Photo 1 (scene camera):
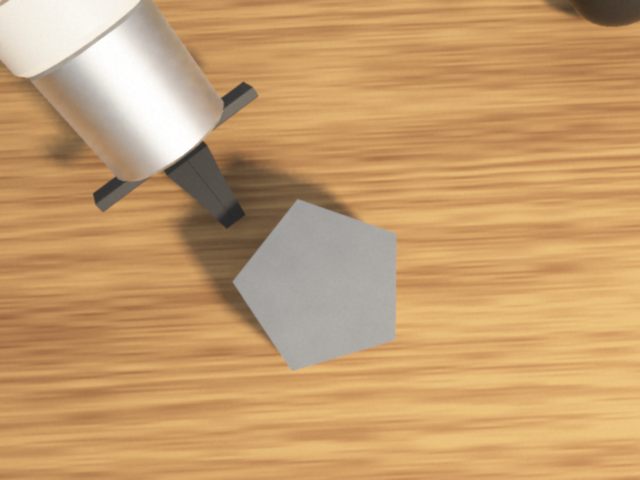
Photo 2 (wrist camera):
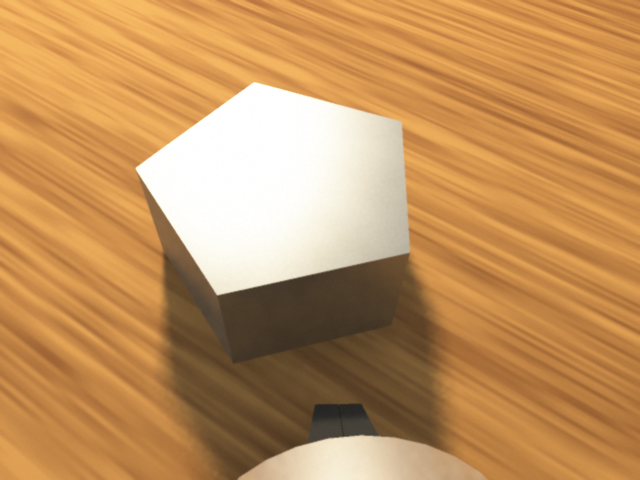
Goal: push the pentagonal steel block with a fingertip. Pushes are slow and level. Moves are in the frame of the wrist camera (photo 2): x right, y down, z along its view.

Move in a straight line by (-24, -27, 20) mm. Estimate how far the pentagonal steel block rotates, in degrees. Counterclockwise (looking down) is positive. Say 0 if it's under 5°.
-15

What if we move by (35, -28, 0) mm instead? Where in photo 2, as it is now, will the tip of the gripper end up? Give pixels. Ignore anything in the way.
(464, 320)

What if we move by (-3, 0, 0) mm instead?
(326, 422)

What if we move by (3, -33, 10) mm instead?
(348, 301)

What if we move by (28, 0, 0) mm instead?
(436, 422)
